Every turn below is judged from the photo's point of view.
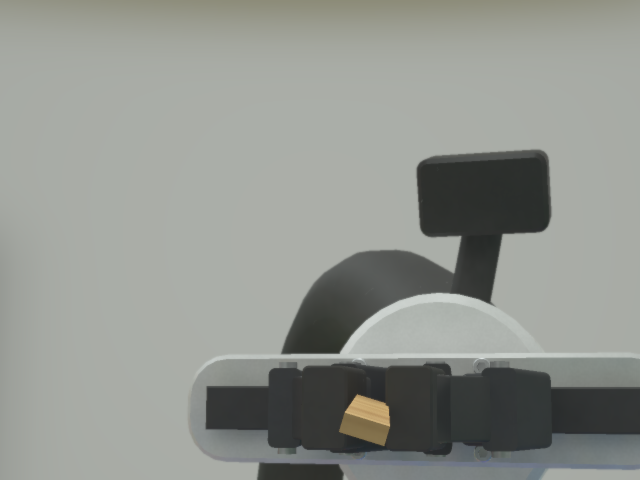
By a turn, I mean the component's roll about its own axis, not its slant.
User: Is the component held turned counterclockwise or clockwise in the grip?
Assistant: Clockwise

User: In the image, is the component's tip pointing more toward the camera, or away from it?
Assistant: Toward

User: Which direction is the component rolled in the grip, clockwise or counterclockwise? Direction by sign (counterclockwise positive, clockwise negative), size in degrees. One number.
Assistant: -17.1
